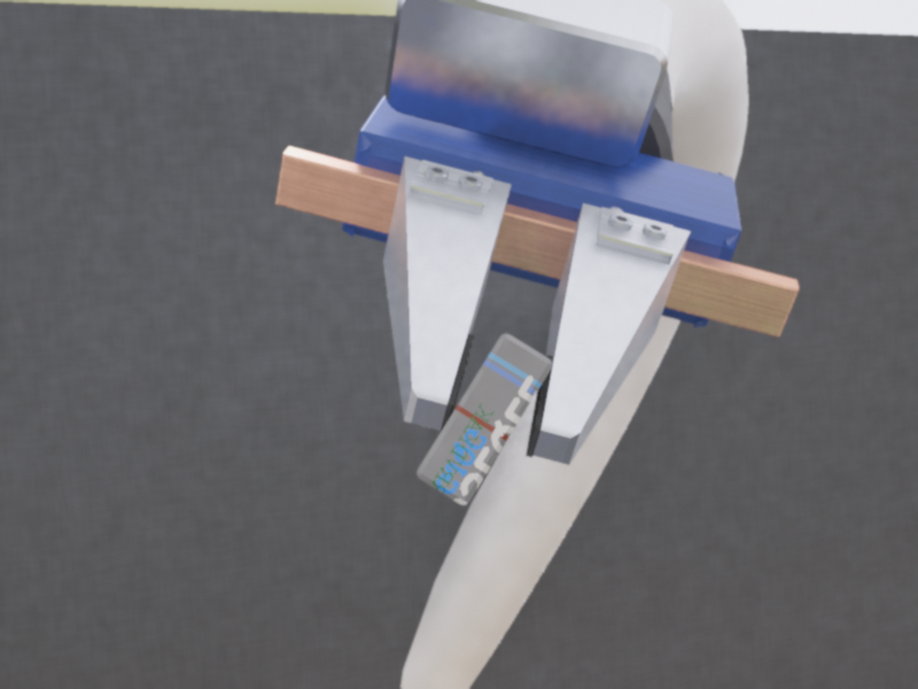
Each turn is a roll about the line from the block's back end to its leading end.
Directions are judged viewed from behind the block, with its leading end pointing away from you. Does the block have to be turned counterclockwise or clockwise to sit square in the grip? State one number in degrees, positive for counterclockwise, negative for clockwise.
-16.9
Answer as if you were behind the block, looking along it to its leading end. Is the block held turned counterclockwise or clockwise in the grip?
counterclockwise
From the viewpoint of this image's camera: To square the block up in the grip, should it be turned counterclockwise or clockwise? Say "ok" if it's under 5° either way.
counterclockwise
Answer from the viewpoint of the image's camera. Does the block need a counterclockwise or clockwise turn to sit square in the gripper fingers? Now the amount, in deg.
16.9° counterclockwise
